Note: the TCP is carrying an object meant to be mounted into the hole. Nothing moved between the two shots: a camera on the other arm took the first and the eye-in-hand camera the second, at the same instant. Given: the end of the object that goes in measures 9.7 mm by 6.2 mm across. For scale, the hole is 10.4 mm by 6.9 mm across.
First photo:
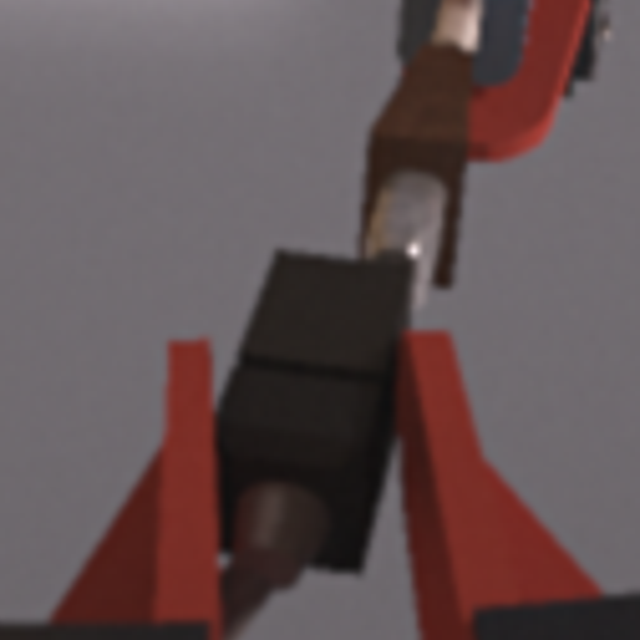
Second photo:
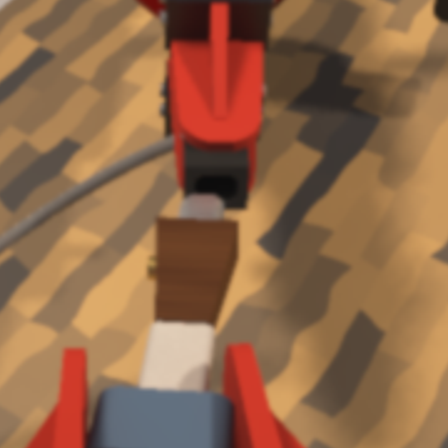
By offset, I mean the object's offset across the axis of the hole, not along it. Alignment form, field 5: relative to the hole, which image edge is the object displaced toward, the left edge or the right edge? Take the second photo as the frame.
Left edge
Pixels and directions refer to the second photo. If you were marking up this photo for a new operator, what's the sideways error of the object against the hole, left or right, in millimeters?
Left, 3 mm
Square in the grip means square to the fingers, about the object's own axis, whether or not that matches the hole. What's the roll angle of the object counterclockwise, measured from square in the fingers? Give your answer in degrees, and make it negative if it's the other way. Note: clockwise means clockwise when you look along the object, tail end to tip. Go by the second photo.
+3
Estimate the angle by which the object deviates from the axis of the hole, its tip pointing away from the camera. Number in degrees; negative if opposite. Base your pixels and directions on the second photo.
-1
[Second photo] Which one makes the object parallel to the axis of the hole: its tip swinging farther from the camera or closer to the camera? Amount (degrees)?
1° farther
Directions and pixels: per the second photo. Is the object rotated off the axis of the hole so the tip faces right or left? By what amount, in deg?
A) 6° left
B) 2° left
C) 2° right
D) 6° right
D
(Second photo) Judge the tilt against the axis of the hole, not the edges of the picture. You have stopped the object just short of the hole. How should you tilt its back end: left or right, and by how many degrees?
Right, 6°
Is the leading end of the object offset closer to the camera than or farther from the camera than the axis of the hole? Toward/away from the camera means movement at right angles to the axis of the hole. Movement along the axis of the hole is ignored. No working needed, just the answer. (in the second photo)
Closer
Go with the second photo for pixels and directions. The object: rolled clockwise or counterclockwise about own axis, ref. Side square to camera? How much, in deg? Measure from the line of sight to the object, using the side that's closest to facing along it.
8° counterclockwise
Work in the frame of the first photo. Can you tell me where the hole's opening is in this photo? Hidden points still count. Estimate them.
(343, 325)
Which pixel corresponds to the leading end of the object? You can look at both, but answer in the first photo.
(393, 282)
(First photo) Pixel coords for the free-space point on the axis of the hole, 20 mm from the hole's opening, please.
(382, 196)
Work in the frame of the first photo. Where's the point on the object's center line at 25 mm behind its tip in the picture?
(425, 157)
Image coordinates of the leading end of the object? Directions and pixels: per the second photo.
(203, 203)
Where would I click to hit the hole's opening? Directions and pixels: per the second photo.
(216, 188)
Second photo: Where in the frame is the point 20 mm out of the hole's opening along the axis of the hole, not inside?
(219, 236)
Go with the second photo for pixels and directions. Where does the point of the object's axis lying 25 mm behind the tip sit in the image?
(192, 272)
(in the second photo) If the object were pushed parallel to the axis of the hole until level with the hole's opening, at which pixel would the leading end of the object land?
(202, 178)
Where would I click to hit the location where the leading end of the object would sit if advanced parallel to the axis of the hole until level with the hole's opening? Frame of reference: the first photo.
(372, 356)
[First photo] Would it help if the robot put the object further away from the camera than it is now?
No
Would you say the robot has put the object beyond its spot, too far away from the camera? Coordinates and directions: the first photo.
Yes
